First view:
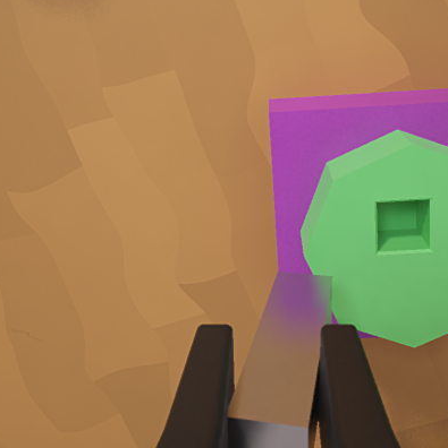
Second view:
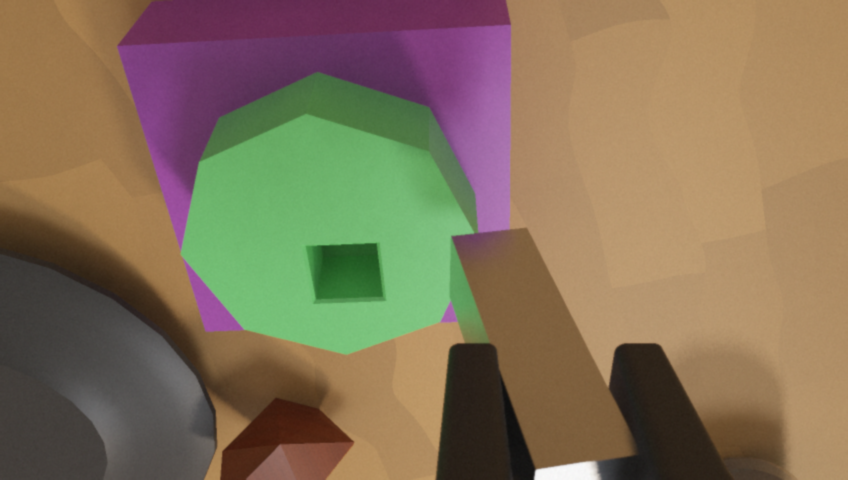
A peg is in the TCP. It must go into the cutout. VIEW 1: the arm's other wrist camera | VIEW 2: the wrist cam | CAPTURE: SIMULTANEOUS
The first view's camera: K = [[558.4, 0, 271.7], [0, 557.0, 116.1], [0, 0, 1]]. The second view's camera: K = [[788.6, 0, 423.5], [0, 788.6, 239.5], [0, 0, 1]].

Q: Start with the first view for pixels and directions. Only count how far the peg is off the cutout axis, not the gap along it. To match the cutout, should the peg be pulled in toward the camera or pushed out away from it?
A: Pulled in

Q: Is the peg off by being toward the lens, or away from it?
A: Away from the lens, 3.6 mm.

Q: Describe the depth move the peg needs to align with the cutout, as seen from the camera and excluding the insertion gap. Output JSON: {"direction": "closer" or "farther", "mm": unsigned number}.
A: {"direction": "closer", "mm": 3.6}

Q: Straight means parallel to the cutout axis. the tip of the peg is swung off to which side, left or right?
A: right

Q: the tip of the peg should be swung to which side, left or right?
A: left

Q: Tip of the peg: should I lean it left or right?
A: Left.

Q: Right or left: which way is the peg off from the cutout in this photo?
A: It's off to the left.

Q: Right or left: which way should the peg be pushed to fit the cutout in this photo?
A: It should be pushed to the right.

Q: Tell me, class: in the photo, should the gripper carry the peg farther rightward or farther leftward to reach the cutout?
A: It should carry it farther rightward.

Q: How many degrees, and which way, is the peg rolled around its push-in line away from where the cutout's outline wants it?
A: 3° clockwise.

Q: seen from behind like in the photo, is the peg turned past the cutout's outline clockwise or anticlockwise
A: clockwise
